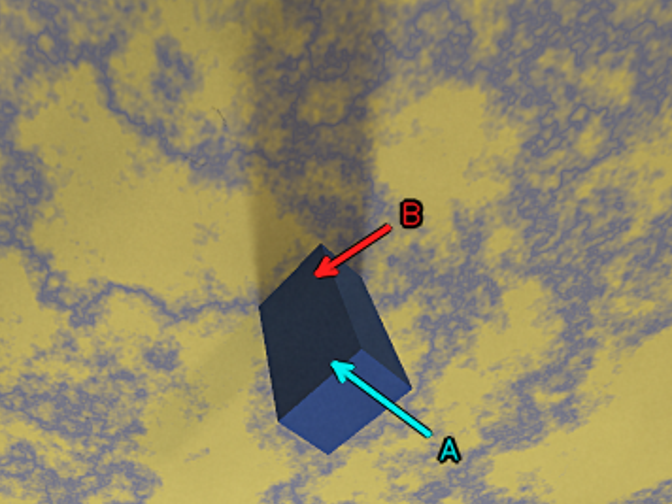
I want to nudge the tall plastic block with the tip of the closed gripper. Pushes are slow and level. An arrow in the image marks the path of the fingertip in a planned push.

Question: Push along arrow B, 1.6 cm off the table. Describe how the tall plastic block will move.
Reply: It slides, and turns counterclockwise by about 35° (seen from above).
